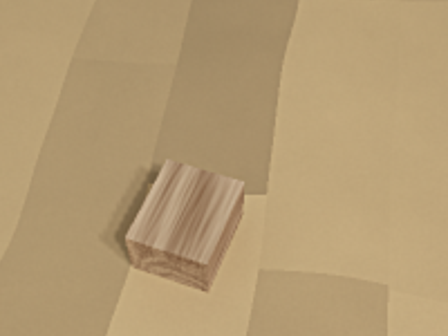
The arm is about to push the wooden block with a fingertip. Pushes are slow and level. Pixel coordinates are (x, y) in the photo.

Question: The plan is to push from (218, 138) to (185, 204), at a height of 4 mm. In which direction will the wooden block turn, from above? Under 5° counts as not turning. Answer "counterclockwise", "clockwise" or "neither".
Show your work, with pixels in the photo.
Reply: In the photo, it goes mostly down.
The center of mass is at (187, 225). Projected to the push's height, it's at (188, 231).
The push's line passes left of the center of mass.
Pushing down, left of the center of mass, turns it counterclockwise.
Answer: counterclockwise
